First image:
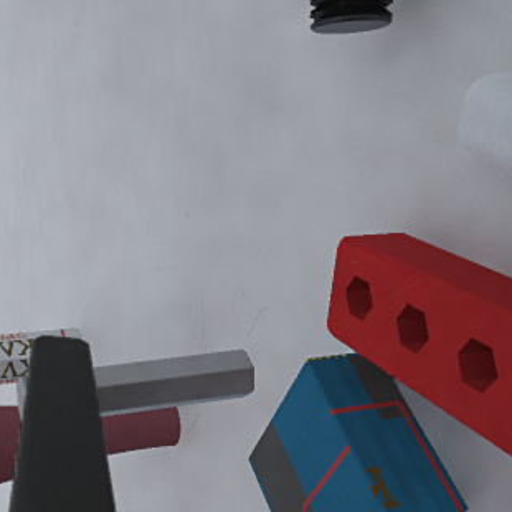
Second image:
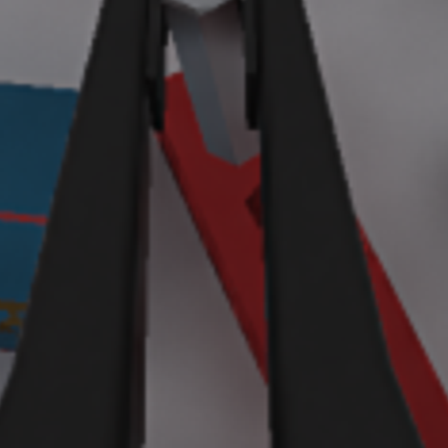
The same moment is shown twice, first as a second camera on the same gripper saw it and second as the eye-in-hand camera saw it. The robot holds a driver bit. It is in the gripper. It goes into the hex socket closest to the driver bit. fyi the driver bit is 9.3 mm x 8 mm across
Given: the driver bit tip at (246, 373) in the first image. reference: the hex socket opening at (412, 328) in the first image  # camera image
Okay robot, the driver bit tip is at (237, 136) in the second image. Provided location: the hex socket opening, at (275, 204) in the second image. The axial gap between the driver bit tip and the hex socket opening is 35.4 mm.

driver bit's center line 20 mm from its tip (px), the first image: (141, 386)
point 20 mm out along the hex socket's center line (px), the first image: (322, 338)
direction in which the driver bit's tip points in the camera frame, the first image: [0.97, -0.10, 0.23]
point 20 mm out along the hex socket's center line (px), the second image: (273, 160)
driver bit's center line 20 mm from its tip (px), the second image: (220, 69)
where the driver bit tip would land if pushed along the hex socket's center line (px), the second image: (247, 218)
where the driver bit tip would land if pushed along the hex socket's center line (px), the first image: (409, 353)
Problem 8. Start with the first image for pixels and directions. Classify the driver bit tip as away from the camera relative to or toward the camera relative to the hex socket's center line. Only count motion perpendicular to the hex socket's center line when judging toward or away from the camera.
away
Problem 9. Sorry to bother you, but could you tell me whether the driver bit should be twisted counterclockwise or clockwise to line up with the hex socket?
Counterclockwise
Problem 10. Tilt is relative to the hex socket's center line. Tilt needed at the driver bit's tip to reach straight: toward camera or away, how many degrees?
Away, 3.9°
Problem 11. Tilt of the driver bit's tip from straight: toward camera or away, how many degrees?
Toward, 3.9°
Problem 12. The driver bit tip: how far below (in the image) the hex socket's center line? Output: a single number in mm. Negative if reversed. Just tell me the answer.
4.8
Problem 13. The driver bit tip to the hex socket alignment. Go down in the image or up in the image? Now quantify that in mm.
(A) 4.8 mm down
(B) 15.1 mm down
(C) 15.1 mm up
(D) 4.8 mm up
D
